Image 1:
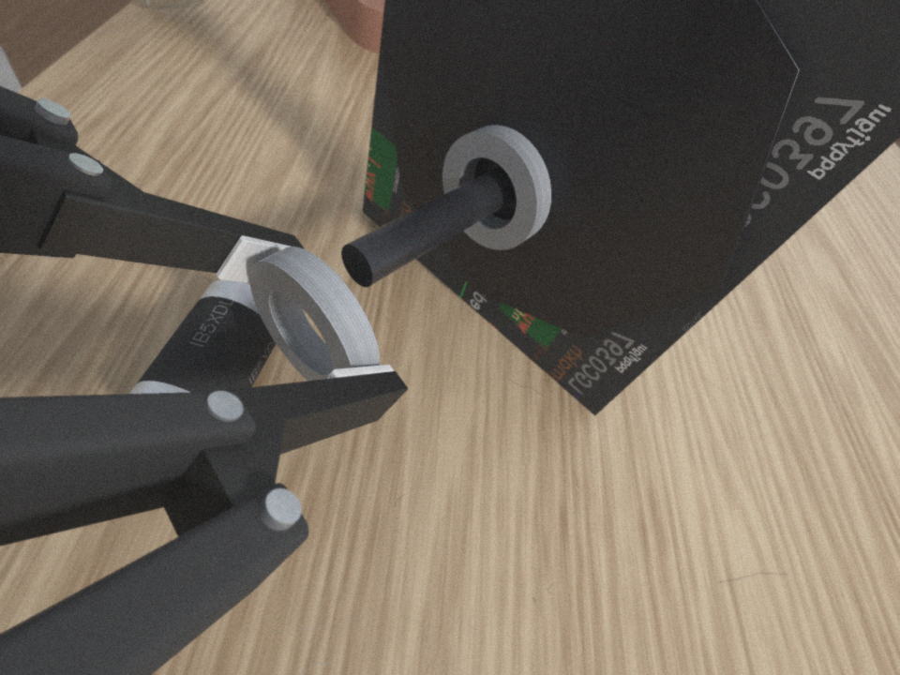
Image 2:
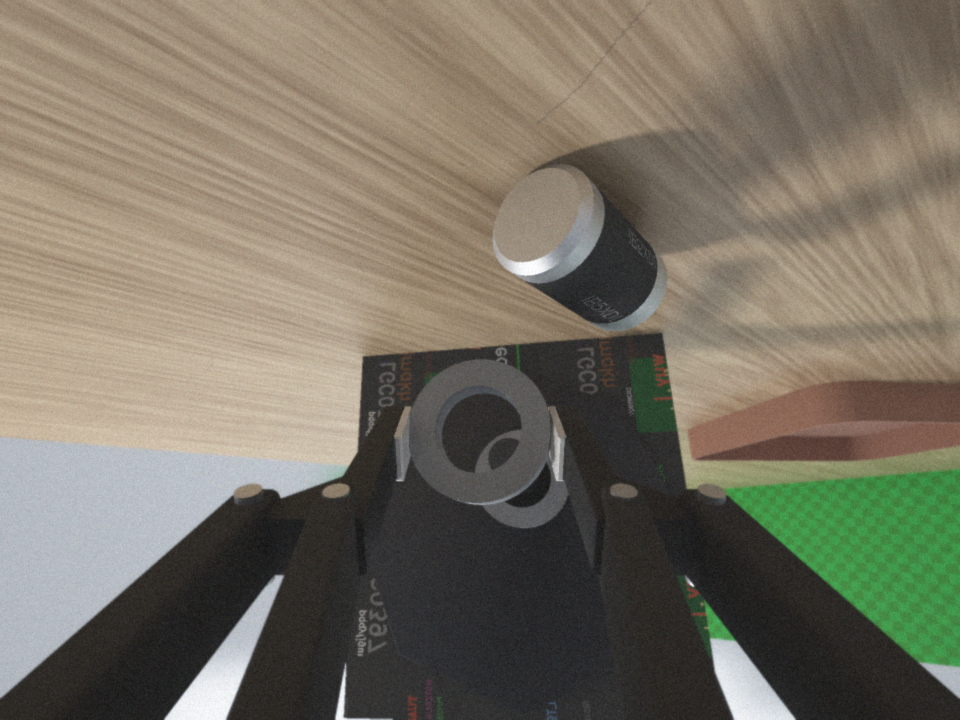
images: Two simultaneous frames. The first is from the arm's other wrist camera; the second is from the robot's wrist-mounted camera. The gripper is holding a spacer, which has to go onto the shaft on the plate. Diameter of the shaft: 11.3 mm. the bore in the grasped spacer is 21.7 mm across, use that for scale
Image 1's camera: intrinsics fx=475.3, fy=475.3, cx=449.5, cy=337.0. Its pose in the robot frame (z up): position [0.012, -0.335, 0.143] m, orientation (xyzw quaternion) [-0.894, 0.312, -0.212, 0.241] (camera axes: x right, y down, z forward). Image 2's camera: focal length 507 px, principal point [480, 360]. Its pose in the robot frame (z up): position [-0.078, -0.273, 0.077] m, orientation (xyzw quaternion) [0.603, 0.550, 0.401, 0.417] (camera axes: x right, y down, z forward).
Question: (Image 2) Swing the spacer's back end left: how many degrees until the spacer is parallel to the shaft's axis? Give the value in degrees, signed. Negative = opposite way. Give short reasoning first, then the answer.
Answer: Leading end at [482, 433]
10 mm back along its center line: [475, 426]
If it were straight, that would be at [476, 425]
The difference has a component of 0.6 px left
At about 4.11 px/mm, that's 0.6 / 4.11 = 0.1 mm
Its back end leans asin(0.1 / 10) = 1° that way, so its leading end points right
Answer: -1
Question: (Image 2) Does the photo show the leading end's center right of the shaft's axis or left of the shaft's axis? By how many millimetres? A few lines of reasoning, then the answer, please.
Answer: Leading end at [482, 433], shaft at [508, 457]
Gap along the axis ≈ 12.9 mm
Pushed straight on, it lands at [489, 442]
Its miss has a component of 18.9 px left
Scale that way ≈ 3.55 px/mm
Offset = 18.9 / 3.55 = 5.3 mm
Answer: 5.3 mm left
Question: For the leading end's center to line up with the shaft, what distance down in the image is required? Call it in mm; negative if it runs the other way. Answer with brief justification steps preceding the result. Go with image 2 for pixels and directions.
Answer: Leading end at [482, 433], shaft at [508, 457]
Gap along the axis ≈ 12.9 mm
Pushed straight on, it lands at [489, 442]
Its miss has a component of 16.1 px up in the image
Scale that way ≈ 3.58 px/mm
Offset = 16.1 / 3.58 = 4.5 mm
Answer: +4.5
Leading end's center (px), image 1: [327, 317]
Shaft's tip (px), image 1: [356, 266]
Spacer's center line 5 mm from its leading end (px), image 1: [309, 328]
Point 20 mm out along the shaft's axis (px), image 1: [285, 305]
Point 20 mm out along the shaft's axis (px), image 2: [500, 446]
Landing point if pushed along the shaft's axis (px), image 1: [369, 292]
